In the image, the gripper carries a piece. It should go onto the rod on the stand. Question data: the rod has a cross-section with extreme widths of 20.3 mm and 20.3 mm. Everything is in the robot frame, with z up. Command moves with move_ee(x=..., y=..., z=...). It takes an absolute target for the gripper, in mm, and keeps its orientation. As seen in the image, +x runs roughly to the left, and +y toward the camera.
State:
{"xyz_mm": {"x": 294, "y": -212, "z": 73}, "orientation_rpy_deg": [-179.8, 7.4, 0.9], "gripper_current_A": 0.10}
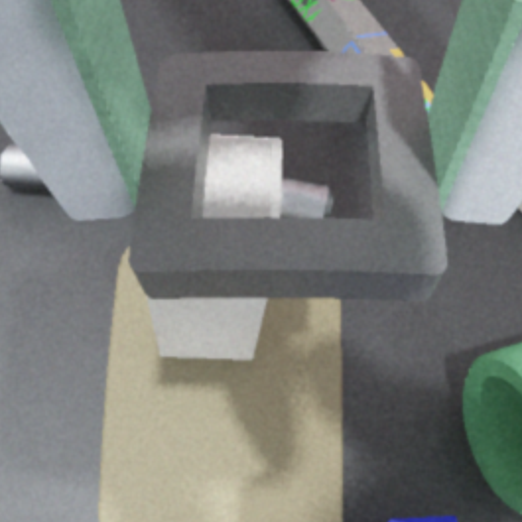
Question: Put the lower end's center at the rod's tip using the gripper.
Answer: move_ee(x=304, y=-218, z=63)
